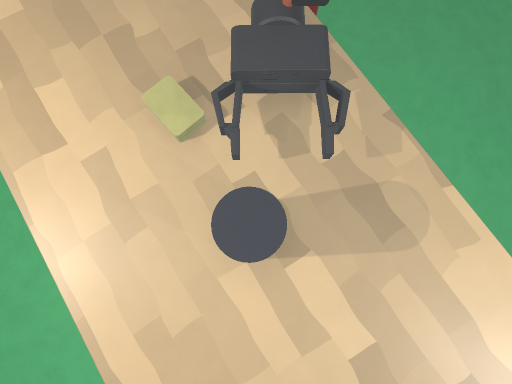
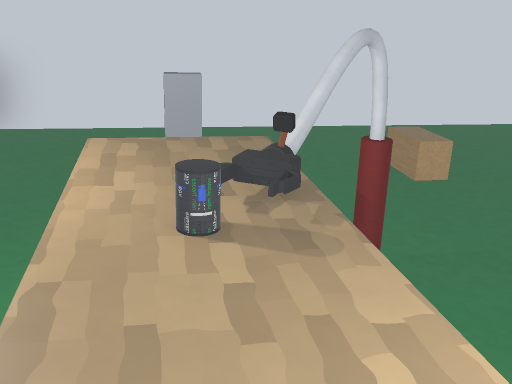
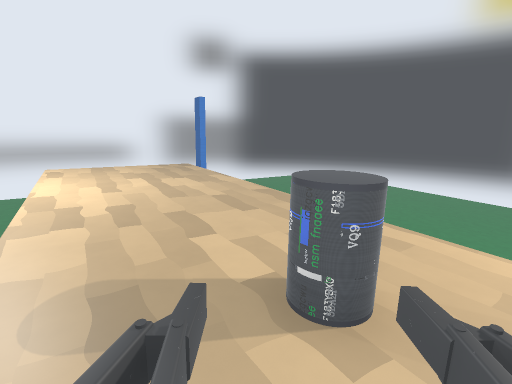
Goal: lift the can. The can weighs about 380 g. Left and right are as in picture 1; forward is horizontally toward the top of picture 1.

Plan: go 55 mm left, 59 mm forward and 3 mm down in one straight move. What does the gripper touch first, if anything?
Nothing
